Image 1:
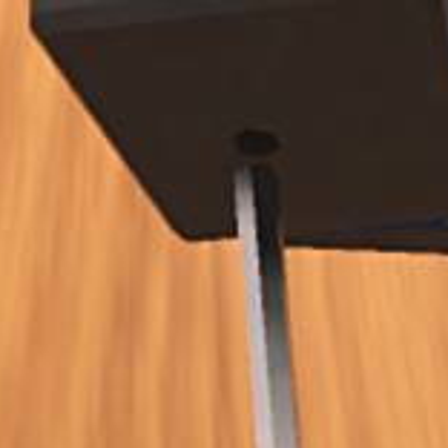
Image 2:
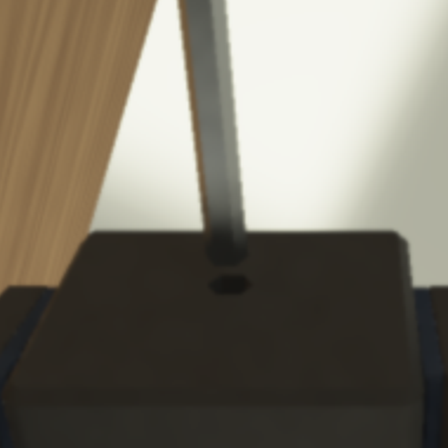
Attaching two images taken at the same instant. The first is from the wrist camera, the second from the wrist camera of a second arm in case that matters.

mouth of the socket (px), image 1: x=255, y=143
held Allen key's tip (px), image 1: x=256, y=173
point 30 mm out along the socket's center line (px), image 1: x=257, y=413
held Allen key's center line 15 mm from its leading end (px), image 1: x=267, y=306
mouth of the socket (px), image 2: x=230, y=284
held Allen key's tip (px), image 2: x=227, y=258
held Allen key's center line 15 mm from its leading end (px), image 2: x=215, y=135
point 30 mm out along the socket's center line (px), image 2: x=208, y=17
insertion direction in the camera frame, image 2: [0.00, 0.83, 0.56]
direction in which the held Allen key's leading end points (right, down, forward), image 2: [0.00, 0.78, 0.62]
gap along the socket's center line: 3.4 mm
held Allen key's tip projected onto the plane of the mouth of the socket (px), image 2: x=229, y=284
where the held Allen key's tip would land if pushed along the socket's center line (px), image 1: x=255, y=143
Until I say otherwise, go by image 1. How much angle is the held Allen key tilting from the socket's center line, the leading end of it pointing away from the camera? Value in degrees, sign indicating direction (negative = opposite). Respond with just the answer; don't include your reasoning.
1
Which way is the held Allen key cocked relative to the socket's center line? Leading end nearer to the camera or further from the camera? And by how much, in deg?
1° further
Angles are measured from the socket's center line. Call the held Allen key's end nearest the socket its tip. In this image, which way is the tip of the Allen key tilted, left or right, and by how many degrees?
Left, 4 degrees
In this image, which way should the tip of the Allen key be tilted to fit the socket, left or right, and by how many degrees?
Right, 4 degrees
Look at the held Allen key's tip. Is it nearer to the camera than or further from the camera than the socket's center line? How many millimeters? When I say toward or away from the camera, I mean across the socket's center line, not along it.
0.1 mm further
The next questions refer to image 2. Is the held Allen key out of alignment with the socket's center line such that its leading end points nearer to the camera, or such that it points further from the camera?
further
